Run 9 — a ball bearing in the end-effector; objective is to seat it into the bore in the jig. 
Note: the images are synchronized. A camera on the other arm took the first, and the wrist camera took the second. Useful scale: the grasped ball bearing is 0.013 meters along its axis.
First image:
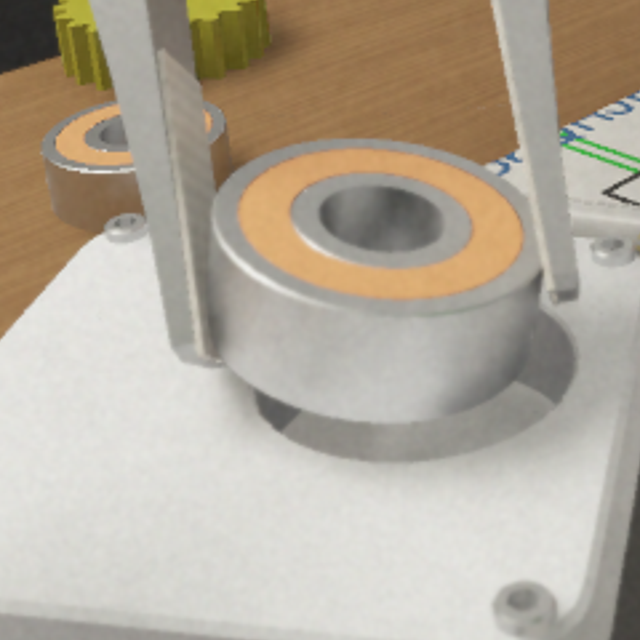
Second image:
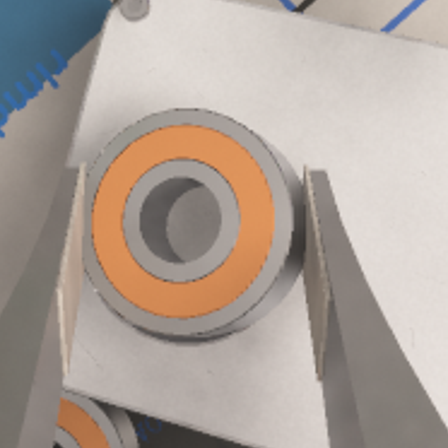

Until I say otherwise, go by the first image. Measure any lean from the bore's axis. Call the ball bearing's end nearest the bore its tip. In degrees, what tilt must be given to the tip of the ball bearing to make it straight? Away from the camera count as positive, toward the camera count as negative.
-4.1°

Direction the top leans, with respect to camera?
Toward the camera.

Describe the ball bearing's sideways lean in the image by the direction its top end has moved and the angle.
Right, 10.6°

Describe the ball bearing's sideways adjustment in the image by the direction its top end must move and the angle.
Left, 10.6°

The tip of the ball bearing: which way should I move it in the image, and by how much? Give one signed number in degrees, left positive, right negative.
-10.6°

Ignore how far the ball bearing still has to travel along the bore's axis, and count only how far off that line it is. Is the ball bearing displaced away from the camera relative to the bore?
No

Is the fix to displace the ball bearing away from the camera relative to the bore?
Yes

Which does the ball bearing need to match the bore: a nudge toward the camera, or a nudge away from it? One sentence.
It needs a nudge away from the camera.

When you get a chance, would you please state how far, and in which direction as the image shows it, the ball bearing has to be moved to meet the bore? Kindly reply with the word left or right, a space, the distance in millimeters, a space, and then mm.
right 4.4 mm
